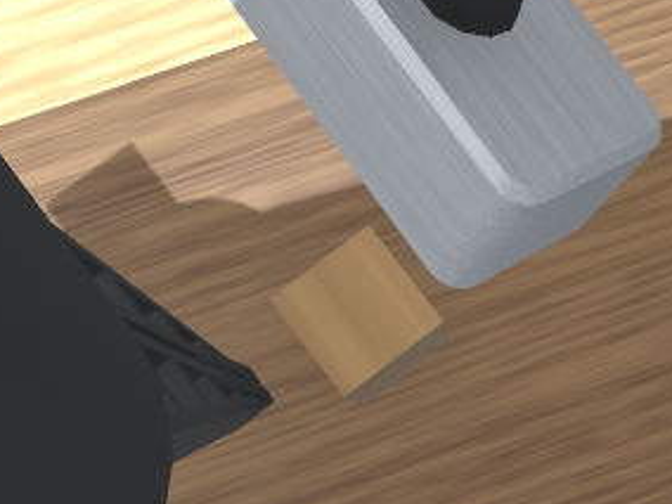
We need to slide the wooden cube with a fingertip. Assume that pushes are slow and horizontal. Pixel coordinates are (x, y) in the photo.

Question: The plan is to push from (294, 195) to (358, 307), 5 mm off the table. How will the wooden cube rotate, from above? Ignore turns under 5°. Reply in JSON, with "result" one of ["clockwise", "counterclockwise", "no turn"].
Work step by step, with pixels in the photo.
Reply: In the photo, it goes mostly down.
The center of mass is at (366, 321). Projected to the push's height, it's at (371, 327).
The push's line passes through the center of mass.
Pushing down, through the center of mass, slides it with almost no turn.
Answer: {"result": "no turn"}
